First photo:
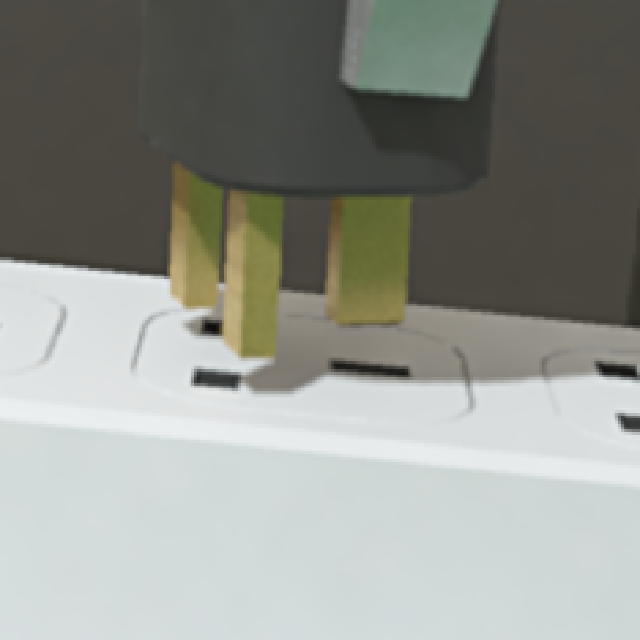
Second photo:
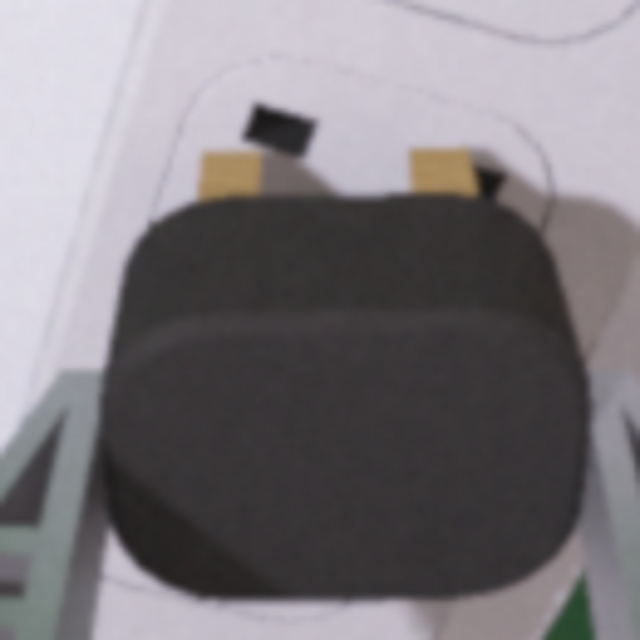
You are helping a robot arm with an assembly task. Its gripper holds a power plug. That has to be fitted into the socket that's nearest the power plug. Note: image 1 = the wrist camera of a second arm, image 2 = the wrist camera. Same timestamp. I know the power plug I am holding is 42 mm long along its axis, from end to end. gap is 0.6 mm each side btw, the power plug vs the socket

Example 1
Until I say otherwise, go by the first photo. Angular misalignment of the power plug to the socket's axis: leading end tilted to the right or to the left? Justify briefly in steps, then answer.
Leading end at (301, 324)
30 mm back along its center line: (314, 59)
If it were straight, that would be at (331, 60)
The difference has a component of 17.1 px to the left
At about 9.09 px/mm, that's 17.1 / 9.09 = 1.9 mm
Its back end leans asin(1.9 / 30) = 4° that way, so its leading end points to the right
Final answer: right

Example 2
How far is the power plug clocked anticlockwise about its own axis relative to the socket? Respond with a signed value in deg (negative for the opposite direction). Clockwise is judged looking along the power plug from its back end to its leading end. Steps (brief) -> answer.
Across its leading end, its midline runs from (202, 328) to (398, 321)
Matched to the socket, that would run from (198, 320) to (404, 329)
So it's rolled about 18° anticlockwise
Final answer: 18

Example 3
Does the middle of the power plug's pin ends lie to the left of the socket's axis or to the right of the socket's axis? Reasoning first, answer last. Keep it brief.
Leading end at (301, 324), socket at (304, 362)
Gap along the axis ≈ 4.7 mm
Pushed straight in, it lands at (297, 365)
Its miss has a component of 6.6 px to the left
Scale that way ≈ 8.9 px/mm
Offset = 6.6 / 8.9 = 0.7 mm
Final answer: left
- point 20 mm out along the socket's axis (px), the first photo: (323, 188)
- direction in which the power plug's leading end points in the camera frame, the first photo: [-0.05, 0.99, 0.15]
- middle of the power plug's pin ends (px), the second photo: (334, 239)
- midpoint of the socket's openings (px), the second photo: (347, 226)
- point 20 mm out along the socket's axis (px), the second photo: (349, 332)
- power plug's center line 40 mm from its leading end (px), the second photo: (346, 464)
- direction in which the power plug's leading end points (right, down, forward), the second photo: [-0.03, -0.33, 0.94]
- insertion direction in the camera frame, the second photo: [-0.01, -0.38, 0.92]
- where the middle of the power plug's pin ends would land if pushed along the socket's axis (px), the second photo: (334, 217)

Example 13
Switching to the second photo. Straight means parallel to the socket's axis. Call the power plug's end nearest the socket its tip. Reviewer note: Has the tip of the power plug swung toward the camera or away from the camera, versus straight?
The tip has swung 3° away from the camera.

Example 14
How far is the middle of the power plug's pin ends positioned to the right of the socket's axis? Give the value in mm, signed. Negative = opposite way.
-1.4
